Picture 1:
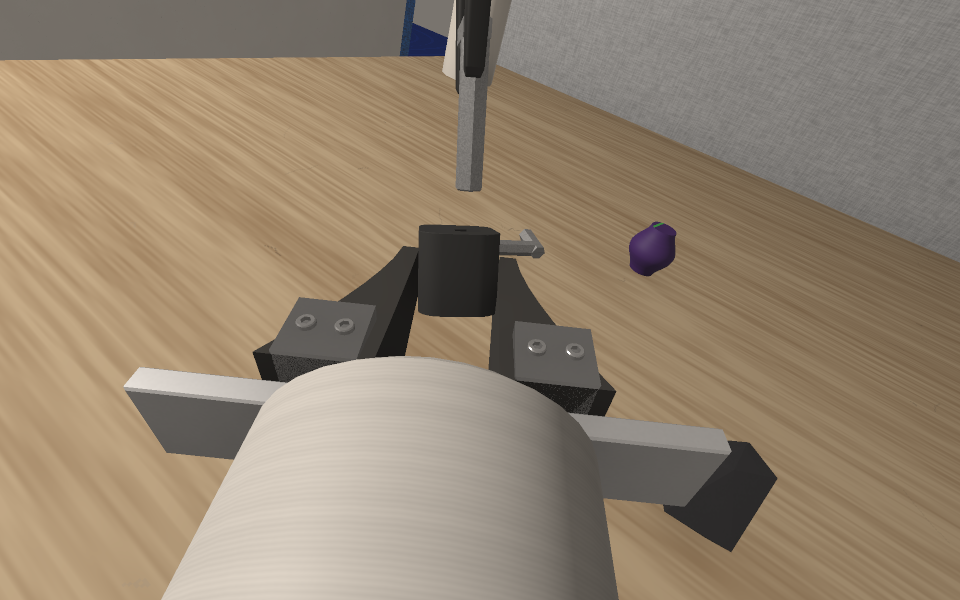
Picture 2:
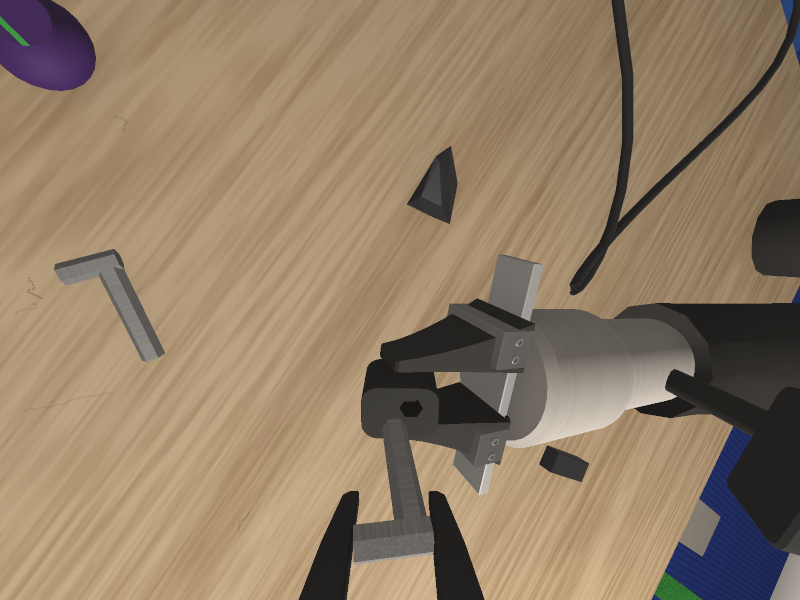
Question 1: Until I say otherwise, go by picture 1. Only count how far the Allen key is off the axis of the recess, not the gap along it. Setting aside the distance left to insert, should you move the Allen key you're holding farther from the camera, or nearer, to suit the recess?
Nearer
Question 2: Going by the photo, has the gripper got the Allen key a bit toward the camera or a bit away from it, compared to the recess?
A bit away from the camera, 6.4 mm.
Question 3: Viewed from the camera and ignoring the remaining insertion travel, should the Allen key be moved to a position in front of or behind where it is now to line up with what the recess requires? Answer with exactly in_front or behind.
in_front
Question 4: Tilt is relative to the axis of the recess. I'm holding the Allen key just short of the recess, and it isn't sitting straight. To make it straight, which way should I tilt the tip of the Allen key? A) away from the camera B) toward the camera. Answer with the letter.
B
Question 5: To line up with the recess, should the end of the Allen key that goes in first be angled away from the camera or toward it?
toward
